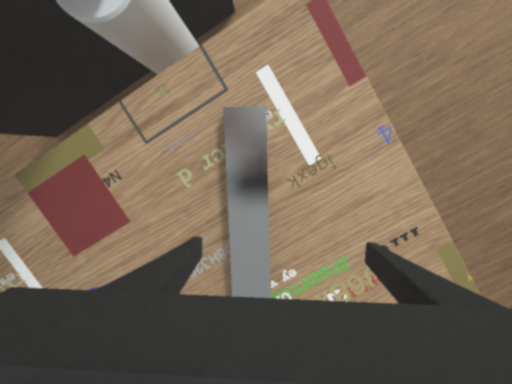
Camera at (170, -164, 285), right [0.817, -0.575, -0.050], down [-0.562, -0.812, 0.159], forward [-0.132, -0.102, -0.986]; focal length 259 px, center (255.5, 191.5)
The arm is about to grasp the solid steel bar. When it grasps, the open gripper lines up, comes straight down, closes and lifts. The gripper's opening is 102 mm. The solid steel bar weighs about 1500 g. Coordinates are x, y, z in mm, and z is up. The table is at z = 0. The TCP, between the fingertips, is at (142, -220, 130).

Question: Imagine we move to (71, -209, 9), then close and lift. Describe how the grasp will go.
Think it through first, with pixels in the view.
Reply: Open fingertips: (174, 233) and (264, 236)
Their height above the table: 9 mm
Way in: a finger hits the solid steel bar at (264, 233).
Answer: A finger hits the solid steel bar on the way in.

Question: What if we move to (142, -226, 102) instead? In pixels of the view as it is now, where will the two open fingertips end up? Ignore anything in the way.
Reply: (216, 239) and (356, 244)

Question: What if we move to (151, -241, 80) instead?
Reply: (241, 238) and (366, 242)
